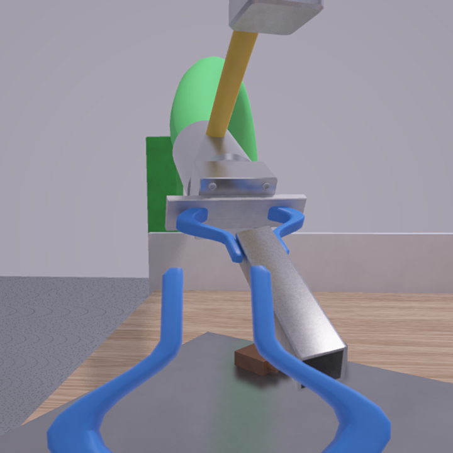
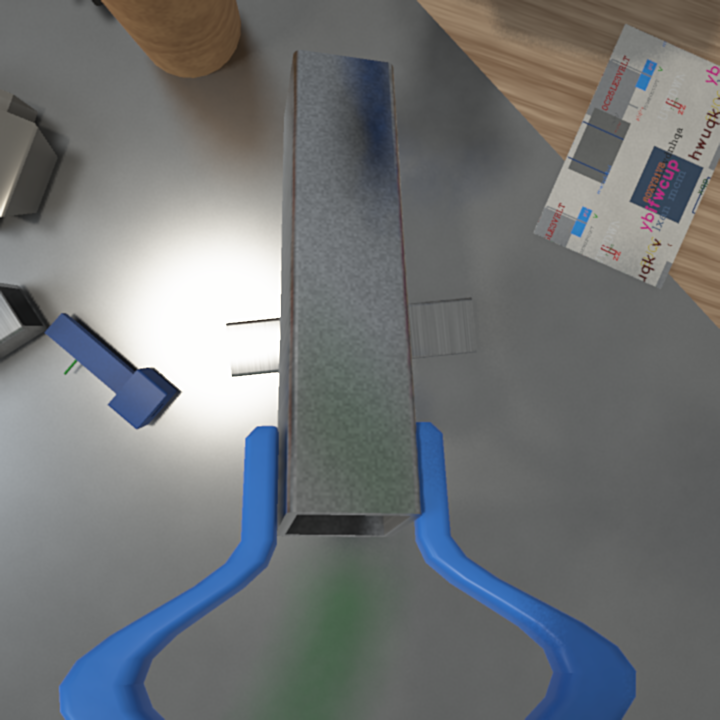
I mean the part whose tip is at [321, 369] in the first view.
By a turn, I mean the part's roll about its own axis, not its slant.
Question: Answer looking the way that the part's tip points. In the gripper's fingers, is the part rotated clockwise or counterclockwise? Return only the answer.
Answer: clockwise

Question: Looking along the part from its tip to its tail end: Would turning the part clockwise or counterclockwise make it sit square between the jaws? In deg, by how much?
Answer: clockwise, 11 degrees

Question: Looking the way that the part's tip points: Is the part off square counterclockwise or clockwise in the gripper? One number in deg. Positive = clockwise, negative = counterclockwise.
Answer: +11
